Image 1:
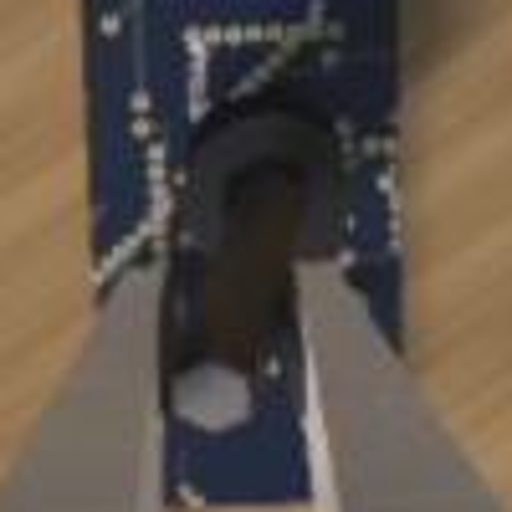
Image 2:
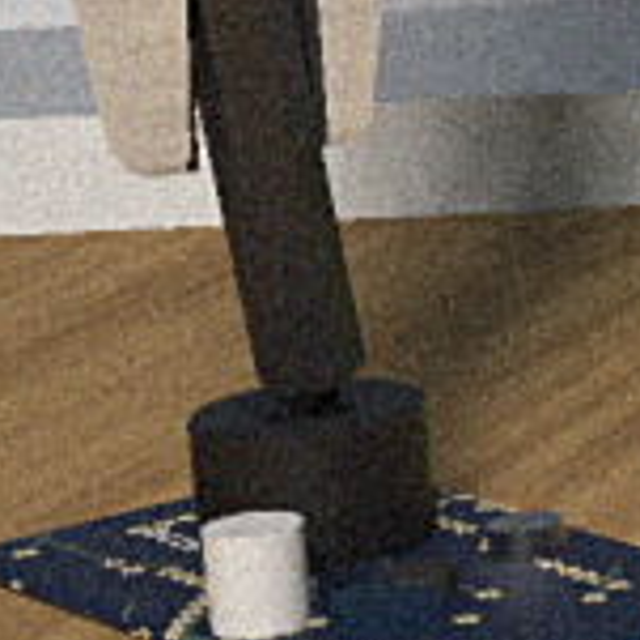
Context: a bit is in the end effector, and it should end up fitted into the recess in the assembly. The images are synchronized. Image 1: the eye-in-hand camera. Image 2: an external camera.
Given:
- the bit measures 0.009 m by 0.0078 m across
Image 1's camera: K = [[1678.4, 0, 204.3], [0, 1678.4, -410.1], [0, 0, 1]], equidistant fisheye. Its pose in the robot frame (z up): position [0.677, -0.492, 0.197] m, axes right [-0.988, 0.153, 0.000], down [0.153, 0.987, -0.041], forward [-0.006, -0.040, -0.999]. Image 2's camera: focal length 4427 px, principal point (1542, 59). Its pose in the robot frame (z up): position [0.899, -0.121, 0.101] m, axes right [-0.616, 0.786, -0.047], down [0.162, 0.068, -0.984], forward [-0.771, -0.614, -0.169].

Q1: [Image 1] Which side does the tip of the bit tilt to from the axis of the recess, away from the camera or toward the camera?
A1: toward
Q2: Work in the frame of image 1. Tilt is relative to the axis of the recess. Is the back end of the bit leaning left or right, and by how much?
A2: Left, 12°
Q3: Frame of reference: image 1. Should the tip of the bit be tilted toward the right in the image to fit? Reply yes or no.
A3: no
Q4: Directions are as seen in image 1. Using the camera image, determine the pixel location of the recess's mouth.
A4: (267, 198)
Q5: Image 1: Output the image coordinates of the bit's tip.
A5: (276, 205)
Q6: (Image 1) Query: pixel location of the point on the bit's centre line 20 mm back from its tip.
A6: (247, 292)
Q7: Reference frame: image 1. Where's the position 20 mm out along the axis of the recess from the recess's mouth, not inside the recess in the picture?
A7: (275, 259)
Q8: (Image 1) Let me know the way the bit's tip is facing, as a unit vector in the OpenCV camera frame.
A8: [0.19, -0.10, 0.98]
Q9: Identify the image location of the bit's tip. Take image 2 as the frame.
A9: (314, 377)
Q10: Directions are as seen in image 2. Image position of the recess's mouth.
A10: (306, 405)
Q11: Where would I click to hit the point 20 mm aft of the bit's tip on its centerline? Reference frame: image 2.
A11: (267, 161)
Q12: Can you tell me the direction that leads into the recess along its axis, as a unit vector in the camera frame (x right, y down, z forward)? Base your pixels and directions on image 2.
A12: [0.05, 0.98, 0.17]
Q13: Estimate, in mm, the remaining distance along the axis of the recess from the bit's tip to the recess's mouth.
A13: 2 mm
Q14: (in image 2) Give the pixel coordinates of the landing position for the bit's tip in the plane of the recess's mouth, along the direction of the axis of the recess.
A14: (316, 403)
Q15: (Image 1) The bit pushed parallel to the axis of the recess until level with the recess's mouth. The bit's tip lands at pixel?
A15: (275, 199)
